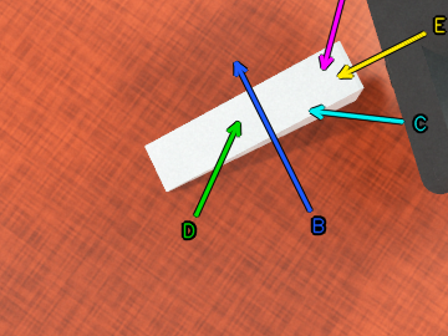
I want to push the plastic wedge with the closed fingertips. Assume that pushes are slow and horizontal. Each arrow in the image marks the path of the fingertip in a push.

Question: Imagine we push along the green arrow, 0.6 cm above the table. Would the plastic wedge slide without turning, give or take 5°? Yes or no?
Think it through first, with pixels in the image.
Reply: The push goes from (196, 215) to (238, 123).
In the image, it goes mostly up.
The center of mass is at (277, 107).
The push's line passes left of the center of mass.
Pushing up, left of the center of mass, turns it clockwise.
Answer: No
